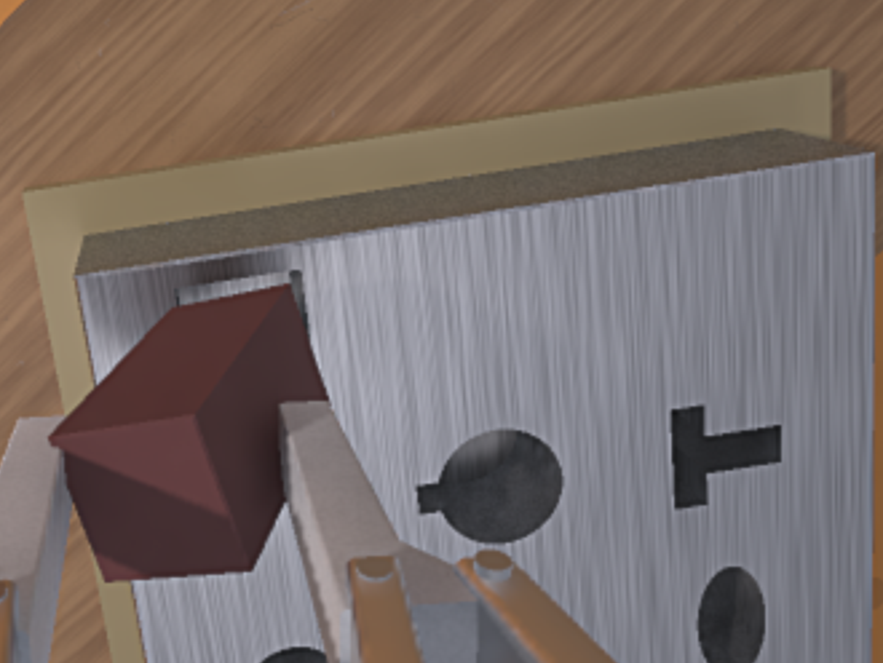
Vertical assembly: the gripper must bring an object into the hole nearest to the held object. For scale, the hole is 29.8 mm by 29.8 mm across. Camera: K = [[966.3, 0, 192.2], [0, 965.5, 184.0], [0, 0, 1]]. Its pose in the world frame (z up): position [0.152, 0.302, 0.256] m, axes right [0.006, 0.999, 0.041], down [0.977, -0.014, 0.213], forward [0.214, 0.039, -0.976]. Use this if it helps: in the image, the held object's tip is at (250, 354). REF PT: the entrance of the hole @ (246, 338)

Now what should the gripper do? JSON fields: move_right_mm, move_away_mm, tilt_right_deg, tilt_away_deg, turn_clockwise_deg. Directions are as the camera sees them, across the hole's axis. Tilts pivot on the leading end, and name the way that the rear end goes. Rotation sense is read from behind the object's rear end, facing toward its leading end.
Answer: {"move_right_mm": 0.0, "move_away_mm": 3.3, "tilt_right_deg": 24, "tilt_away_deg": 1, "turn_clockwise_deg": 11}

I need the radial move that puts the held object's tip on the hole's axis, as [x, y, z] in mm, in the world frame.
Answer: [3.2, 0.8, 0.0]

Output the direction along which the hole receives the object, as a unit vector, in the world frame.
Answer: [0.00, 0.00, -1.00]

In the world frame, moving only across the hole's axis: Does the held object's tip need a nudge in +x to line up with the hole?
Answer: Yes

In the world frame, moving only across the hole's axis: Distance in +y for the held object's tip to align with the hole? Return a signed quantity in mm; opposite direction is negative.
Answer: 0.8

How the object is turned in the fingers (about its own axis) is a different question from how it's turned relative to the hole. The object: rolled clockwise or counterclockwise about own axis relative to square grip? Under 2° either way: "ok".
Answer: Counterclockwise

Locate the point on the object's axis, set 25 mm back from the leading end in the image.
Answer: (211, 410)

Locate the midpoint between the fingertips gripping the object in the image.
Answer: (176, 448)

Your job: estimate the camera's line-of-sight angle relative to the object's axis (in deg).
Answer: 32

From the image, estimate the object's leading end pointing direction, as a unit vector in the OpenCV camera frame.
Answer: [0.36, -0.28, 0.89]

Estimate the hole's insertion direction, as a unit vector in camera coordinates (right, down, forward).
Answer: [-0.04, -0.21, 0.98]

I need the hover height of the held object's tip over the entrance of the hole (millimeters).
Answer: 17.2

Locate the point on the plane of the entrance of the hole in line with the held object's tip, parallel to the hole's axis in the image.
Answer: (243, 326)

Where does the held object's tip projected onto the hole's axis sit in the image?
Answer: (253, 368)

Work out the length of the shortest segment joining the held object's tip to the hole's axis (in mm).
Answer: 3.3
